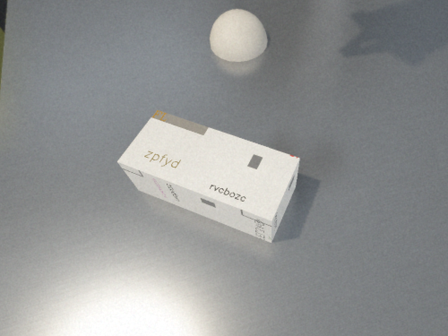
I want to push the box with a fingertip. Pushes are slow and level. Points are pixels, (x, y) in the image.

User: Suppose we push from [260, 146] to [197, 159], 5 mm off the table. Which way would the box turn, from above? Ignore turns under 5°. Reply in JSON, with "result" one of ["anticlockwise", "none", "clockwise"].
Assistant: {"result": "anticlockwise"}

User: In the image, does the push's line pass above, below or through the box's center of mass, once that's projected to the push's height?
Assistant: Above it

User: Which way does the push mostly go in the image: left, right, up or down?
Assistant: left
